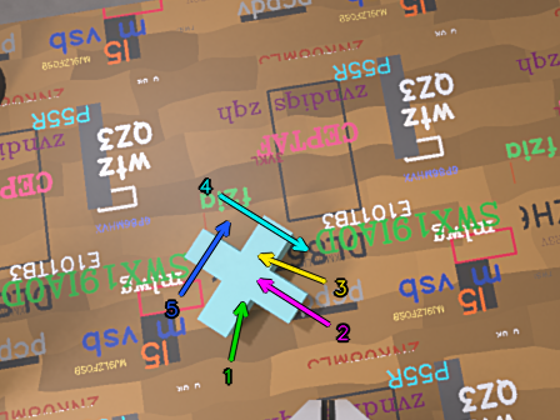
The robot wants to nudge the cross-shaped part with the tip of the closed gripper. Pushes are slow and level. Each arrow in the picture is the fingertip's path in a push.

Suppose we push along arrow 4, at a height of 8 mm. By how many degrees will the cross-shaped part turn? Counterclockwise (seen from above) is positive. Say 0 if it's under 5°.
-47
